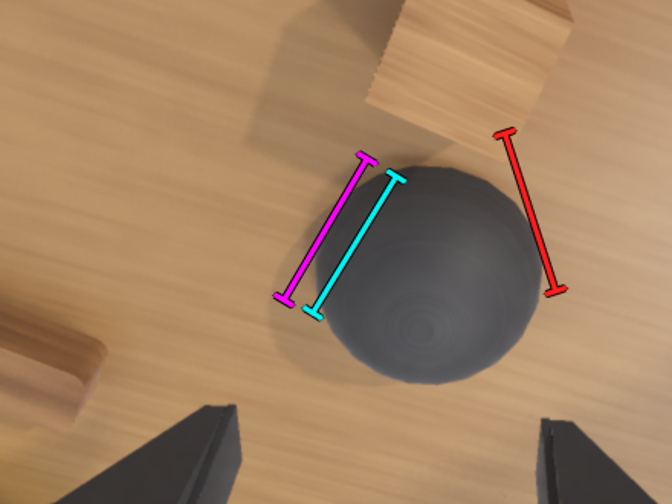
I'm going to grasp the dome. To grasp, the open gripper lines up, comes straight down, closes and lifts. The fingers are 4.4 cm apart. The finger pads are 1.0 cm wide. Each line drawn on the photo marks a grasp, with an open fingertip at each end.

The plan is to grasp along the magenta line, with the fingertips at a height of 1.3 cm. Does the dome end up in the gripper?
No.
